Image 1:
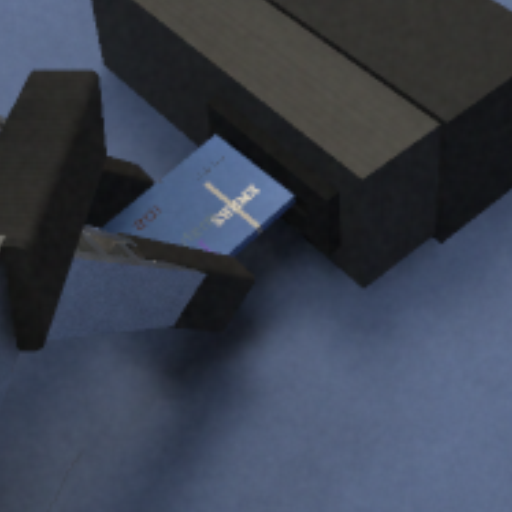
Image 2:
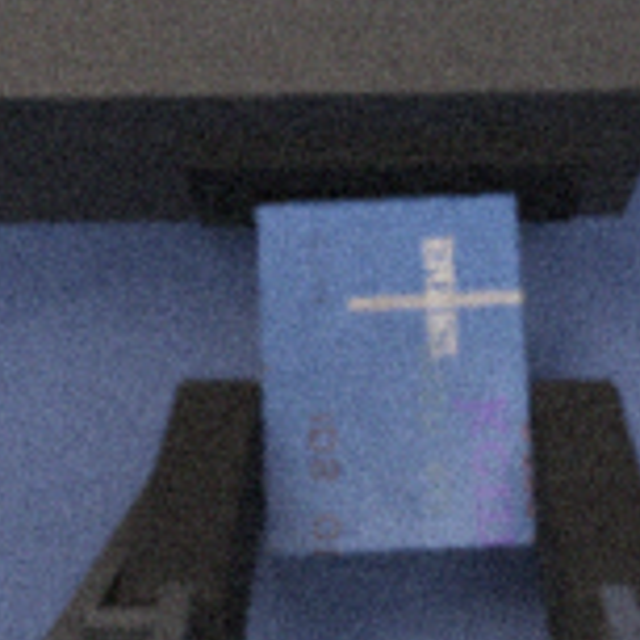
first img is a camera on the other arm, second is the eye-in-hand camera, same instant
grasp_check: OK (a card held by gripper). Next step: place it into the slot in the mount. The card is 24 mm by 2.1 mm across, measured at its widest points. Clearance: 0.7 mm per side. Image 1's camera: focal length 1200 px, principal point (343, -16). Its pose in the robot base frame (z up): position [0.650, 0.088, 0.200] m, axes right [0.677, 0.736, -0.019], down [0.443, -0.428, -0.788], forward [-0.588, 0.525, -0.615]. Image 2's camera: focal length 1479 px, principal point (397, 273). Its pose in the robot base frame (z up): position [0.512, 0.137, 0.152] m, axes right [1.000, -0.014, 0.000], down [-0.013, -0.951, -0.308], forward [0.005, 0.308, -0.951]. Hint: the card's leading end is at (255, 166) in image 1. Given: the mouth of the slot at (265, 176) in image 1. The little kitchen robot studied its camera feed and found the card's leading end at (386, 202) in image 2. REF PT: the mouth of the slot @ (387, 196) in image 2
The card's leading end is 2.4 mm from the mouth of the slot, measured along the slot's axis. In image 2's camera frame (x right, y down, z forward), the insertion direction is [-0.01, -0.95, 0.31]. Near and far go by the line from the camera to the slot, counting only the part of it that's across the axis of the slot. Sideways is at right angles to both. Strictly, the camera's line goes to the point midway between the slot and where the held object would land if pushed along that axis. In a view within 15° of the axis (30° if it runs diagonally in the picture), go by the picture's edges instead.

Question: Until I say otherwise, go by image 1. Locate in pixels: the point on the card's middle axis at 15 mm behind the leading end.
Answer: (199, 214)
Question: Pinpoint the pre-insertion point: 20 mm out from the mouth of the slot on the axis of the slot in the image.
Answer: (187, 228)
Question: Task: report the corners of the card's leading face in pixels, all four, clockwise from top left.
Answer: (216, 134), (294, 195), (296, 201), (218, 140)
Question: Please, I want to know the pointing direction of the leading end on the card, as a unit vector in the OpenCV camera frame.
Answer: [0.70, -0.56, 0.44]
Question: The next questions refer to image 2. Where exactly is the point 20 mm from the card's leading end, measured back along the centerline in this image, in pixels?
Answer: (395, 416)
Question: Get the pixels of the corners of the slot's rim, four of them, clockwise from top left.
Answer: (255, 192), (518, 188), (515, 201), (258, 204)
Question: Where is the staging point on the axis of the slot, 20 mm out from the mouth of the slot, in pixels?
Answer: (389, 398)
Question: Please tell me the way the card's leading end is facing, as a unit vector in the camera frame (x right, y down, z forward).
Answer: [-0.05, -0.99, 0.16]
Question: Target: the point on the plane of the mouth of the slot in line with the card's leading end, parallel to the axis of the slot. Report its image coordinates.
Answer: (385, 179)
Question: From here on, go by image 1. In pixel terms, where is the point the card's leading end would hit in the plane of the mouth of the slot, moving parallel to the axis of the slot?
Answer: (264, 161)
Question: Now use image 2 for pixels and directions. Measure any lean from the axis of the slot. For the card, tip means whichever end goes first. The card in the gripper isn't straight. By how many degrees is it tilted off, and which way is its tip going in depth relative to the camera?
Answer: 9°, tip toward the camera
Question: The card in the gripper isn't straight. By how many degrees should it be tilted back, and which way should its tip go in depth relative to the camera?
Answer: 9°, tip away from the camera
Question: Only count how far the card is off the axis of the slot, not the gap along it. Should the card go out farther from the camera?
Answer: Yes
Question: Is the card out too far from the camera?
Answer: No
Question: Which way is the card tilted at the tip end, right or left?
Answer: Left
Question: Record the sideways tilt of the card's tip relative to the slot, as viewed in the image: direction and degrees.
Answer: Left, 2°
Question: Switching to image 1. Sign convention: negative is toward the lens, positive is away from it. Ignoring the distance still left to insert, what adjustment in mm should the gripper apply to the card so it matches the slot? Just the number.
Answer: 3.6
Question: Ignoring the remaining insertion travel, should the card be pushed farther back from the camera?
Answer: Yes.
